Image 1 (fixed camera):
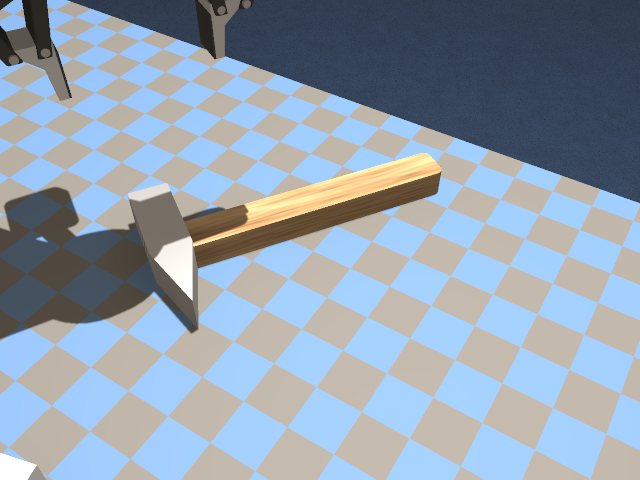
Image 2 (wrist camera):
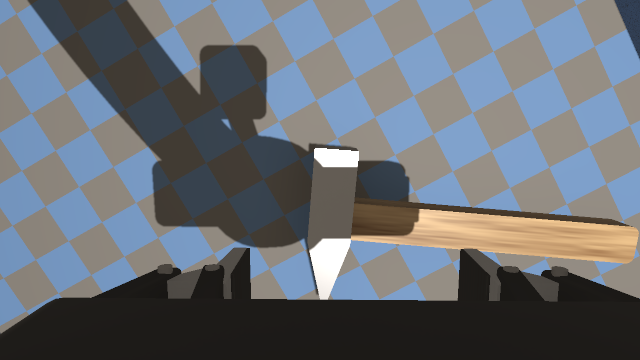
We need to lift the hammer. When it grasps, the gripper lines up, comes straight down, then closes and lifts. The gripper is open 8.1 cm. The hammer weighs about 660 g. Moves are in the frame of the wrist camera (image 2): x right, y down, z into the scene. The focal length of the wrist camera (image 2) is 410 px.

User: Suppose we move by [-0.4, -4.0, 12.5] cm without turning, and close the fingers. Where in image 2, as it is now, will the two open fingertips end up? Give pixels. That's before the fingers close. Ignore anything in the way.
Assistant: [275, 174] and [392, 175]

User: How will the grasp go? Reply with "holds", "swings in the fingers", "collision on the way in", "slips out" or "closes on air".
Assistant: holds
